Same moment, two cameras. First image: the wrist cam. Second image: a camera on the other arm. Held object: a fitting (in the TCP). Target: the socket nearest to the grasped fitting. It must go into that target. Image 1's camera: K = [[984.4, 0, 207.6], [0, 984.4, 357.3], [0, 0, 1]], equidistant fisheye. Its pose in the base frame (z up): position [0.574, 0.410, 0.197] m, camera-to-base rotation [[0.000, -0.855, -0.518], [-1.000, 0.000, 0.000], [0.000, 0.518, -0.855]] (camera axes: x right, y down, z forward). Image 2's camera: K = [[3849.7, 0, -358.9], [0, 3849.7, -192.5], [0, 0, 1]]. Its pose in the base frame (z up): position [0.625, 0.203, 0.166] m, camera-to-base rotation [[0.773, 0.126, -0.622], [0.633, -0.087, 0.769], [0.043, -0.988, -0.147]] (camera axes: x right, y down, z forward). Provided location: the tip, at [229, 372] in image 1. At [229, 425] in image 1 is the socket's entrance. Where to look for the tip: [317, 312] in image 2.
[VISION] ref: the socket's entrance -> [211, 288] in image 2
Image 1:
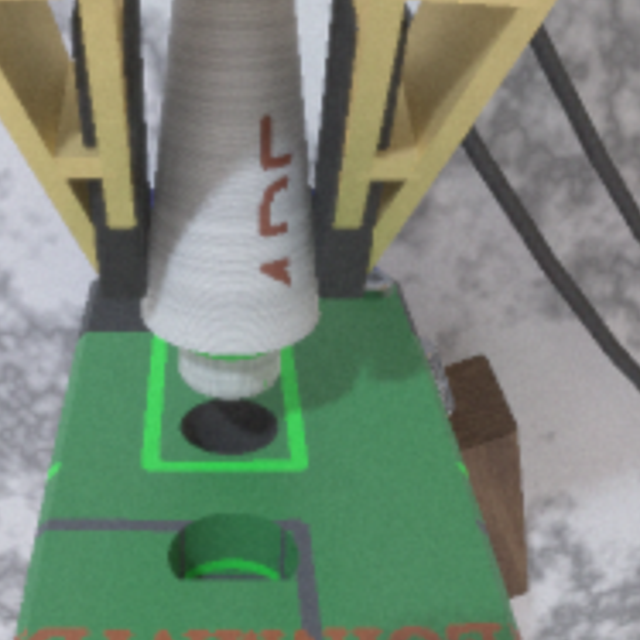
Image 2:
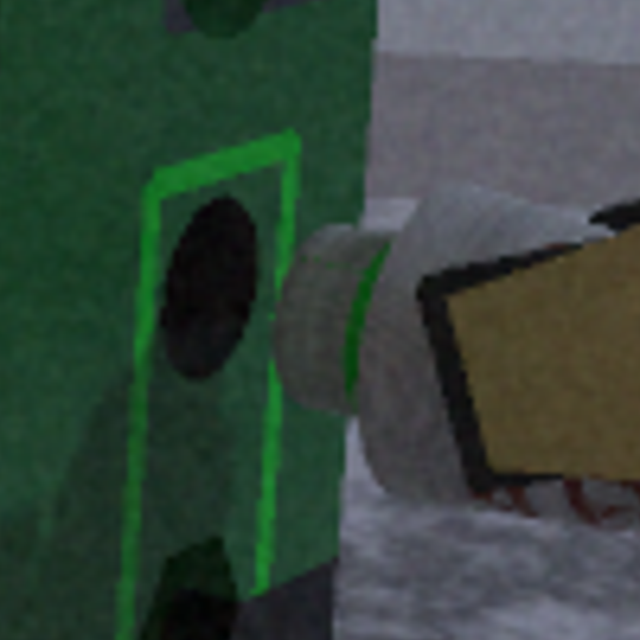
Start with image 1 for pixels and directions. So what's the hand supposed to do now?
It's lined up and straight, so guide it straight in.
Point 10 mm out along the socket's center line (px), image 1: [230, 352]
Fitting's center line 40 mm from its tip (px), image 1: [233, 19]
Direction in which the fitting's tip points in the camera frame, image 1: [0.00, 0.86, 0.52]
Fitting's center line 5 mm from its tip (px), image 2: [390, 330]
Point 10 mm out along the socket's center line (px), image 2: [353, 322]
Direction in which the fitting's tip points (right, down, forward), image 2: [-0.77, -0.13, 0.62]
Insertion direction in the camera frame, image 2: [-0.77, -0.13, 0.62]
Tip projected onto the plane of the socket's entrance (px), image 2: [211, 288]
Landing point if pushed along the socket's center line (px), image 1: [229, 425]
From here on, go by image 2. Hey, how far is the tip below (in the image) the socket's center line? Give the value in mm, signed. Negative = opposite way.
0.0
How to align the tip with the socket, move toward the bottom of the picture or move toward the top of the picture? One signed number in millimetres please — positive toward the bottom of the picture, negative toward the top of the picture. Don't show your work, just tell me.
0.0
